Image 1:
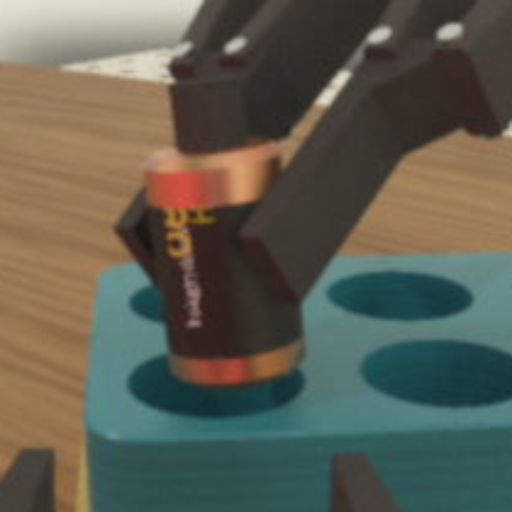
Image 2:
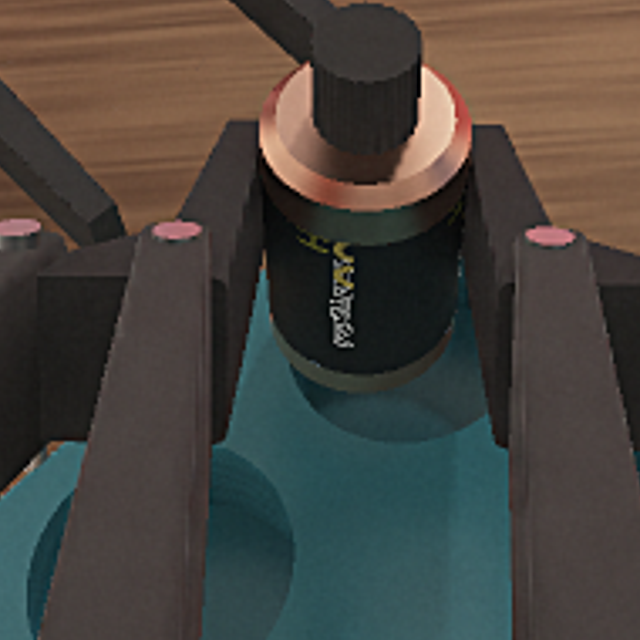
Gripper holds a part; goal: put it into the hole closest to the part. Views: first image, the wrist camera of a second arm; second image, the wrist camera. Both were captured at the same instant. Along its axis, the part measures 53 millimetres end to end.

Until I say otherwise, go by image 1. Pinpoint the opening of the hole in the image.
[216, 380]

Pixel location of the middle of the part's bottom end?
[239, 370]

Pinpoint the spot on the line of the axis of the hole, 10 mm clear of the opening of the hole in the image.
[215, 330]

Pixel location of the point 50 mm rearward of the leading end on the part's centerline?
[206, 98]

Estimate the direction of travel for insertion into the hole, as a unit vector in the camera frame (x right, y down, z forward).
[0.02, 0.93, 0.36]

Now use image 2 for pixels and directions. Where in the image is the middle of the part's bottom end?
[362, 318]

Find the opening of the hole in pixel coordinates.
[407, 330]

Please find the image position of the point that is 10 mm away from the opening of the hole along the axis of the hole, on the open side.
[399, 288]

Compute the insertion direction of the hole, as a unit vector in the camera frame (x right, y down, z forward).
[0.13, 0.73, 0.67]

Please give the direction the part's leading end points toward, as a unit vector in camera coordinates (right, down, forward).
[-0.01, 0.74, 0.67]

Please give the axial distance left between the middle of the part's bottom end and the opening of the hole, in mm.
4 mm

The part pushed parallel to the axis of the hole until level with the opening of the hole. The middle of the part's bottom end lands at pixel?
[365, 333]

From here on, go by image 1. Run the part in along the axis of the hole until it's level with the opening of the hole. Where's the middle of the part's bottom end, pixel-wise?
[239, 388]

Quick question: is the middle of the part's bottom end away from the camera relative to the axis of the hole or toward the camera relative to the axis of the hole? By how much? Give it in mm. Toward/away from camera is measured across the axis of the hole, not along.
Toward, 4 mm

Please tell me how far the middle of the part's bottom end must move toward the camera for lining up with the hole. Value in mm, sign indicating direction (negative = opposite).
-4

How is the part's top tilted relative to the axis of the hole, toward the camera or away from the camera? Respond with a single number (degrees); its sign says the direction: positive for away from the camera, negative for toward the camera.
5.2

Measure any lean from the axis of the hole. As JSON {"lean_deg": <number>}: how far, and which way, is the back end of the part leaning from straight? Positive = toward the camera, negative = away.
{"lean_deg": -5.2}

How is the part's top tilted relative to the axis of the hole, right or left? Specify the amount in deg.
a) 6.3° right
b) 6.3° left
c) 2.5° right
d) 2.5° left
b

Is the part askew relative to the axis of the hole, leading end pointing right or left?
Right

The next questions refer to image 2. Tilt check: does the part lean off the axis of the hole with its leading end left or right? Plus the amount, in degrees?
Left, 8.0°

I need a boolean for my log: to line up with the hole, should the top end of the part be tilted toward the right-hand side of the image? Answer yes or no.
no
